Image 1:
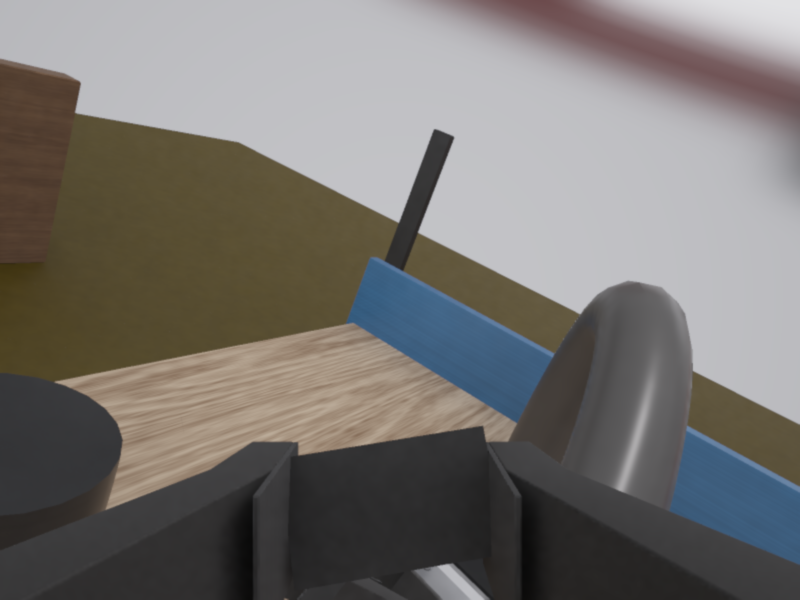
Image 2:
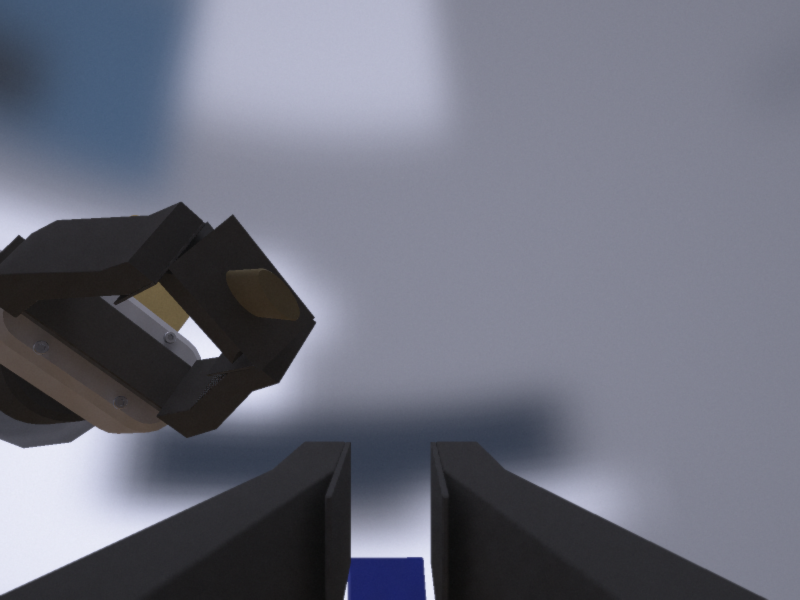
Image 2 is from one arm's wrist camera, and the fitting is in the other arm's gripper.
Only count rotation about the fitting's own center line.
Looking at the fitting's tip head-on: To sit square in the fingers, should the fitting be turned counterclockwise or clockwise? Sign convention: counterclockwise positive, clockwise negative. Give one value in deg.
+9

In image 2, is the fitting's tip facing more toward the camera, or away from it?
toward

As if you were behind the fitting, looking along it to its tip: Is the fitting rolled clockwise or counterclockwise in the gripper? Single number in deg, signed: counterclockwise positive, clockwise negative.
+9

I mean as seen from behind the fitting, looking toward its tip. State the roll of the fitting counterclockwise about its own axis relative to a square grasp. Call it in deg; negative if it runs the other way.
+9
